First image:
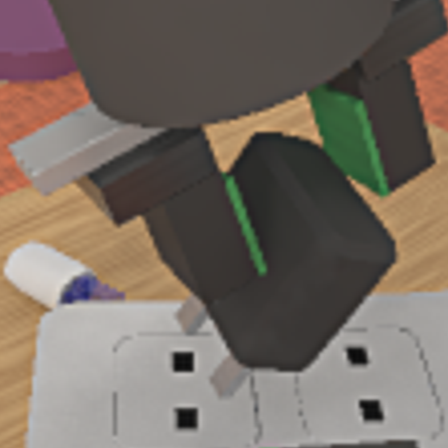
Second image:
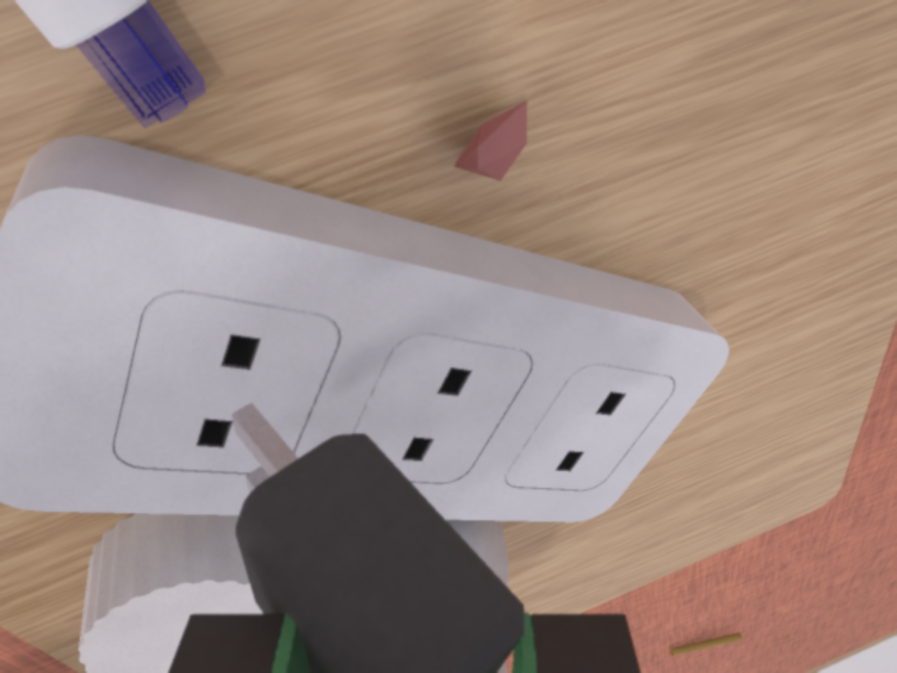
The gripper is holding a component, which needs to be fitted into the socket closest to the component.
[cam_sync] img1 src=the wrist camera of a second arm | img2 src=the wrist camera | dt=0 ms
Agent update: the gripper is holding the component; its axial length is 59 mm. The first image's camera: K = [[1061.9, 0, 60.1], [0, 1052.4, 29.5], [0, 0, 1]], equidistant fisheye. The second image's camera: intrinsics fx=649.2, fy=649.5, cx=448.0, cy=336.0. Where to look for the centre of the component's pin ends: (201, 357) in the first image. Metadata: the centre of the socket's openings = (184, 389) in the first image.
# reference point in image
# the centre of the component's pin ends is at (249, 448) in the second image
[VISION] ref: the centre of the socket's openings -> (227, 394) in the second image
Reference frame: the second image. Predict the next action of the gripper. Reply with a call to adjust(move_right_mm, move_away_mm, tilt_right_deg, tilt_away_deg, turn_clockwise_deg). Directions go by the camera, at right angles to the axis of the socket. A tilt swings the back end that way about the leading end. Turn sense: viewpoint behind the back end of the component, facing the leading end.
adjust(-3.2, -2.6, -27, -10, 24)
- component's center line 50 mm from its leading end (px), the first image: (309, 214)
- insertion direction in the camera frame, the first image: [0.04, 0.91, 0.40]
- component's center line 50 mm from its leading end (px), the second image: (422, 665)
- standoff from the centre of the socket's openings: 13.0 mm
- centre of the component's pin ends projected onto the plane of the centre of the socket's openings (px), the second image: (244, 402)
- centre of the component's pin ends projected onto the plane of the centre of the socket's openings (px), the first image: (199, 393)
